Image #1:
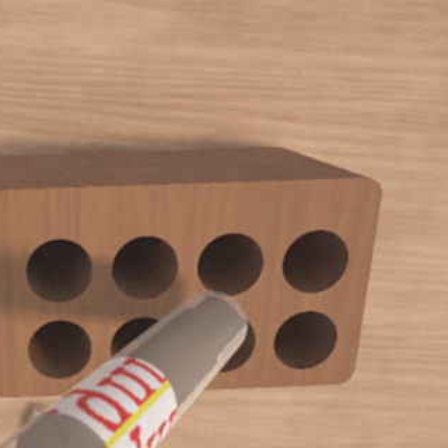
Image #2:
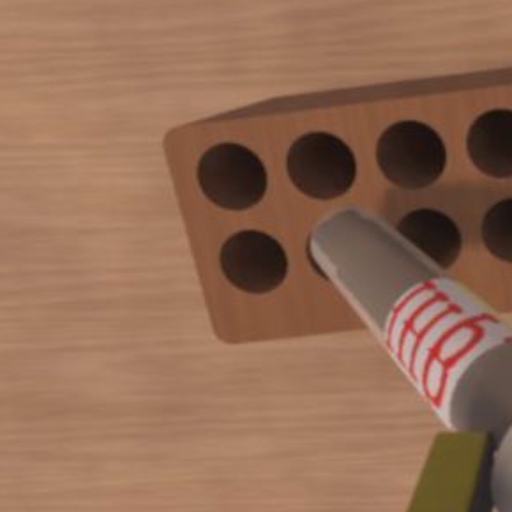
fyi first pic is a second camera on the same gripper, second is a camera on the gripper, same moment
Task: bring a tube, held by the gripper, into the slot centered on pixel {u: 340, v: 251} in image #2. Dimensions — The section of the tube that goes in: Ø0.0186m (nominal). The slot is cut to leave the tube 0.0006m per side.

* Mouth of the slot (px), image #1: (230, 265)
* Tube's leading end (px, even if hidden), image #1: (213, 322)
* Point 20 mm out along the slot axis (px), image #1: (254, 286)
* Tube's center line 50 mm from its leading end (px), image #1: (149, 383)
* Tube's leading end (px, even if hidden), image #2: (347, 238)
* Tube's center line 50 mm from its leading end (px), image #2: (414, 306)
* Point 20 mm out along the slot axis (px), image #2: (315, 277)
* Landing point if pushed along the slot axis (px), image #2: (370, 215)
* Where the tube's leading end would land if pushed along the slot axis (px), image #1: (192, 297)
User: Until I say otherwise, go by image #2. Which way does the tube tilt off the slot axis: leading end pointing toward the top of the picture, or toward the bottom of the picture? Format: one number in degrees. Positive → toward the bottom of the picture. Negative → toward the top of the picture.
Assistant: -0.6
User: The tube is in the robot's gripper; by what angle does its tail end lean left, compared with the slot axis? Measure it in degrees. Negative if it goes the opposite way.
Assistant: -32.6
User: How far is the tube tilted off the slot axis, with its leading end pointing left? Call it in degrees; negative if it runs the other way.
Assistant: 32.6
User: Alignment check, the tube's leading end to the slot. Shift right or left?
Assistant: Left
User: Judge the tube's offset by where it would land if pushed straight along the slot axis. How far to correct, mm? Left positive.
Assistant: 9.5 mm
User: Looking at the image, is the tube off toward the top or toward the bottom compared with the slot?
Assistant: It's off toward the top of the image.
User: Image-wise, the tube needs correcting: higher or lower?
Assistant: Lower
